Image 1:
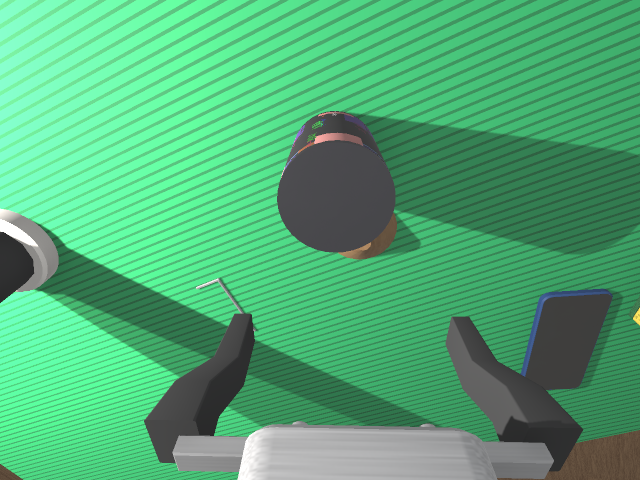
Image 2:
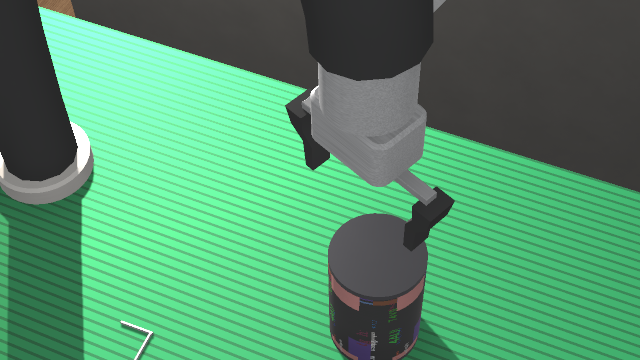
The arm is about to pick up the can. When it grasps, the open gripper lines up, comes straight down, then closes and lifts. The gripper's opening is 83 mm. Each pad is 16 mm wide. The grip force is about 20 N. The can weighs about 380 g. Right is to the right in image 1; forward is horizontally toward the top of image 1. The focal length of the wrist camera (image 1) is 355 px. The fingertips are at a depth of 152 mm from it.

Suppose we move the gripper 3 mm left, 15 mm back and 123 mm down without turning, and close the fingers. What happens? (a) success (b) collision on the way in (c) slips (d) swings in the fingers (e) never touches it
c

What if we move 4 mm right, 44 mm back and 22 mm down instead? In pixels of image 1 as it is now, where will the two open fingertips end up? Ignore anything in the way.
(274, 360) and (428, 362)

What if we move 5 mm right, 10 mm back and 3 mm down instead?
(268, 339) and (453, 342)

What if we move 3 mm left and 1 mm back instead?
(247, 330) and (441, 332)

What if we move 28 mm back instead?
(258, 373) and (437, 376)

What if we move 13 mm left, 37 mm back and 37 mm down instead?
(249, 332) and (395, 334)

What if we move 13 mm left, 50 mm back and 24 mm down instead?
(246, 365) and (395, 368)

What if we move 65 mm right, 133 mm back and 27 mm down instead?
(374, 451) and (499, 454)

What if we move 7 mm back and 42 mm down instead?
(269, 283) and (422, 285)
